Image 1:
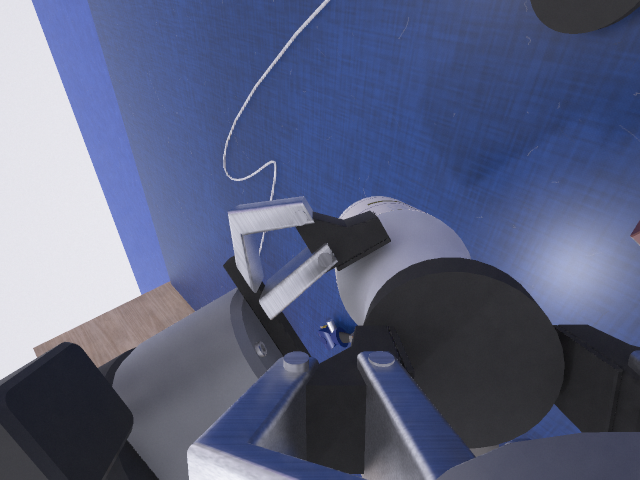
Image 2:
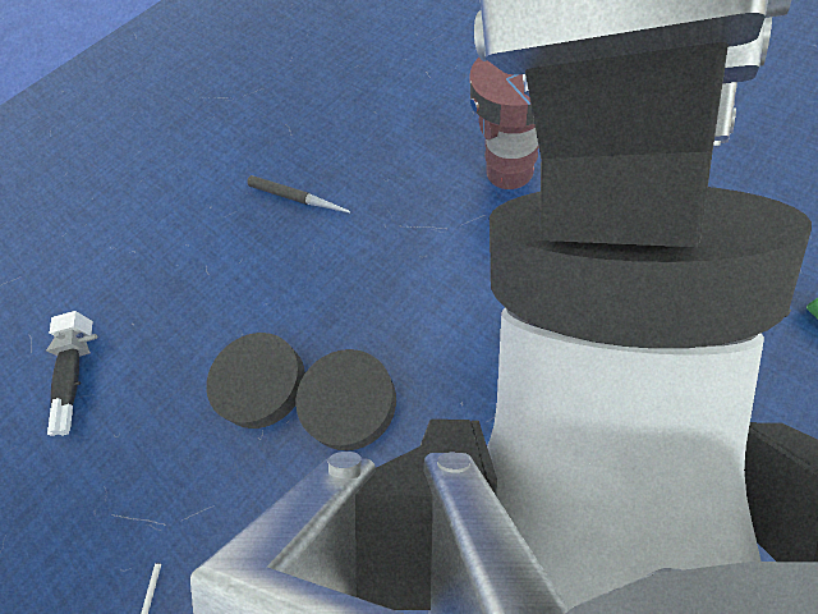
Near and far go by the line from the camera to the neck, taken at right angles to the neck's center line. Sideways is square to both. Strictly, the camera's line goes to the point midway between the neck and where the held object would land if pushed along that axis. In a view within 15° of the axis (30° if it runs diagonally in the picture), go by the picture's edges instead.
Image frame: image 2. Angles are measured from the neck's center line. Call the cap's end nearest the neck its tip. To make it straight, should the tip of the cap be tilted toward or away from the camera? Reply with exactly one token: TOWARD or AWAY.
TOWARD

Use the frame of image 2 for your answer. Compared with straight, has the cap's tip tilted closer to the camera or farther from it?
Farther from the camera.
